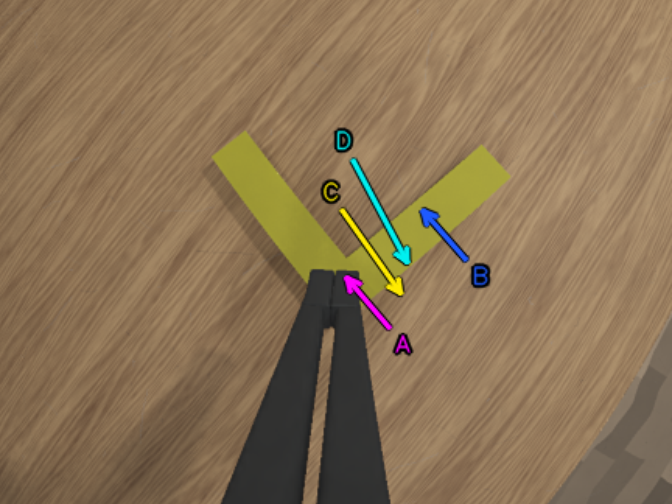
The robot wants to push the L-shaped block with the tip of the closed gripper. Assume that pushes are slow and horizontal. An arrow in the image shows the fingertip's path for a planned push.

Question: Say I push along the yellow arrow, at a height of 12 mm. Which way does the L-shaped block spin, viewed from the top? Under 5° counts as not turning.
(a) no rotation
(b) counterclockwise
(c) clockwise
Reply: a

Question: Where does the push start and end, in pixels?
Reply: From [342, 210] to [400, 292]
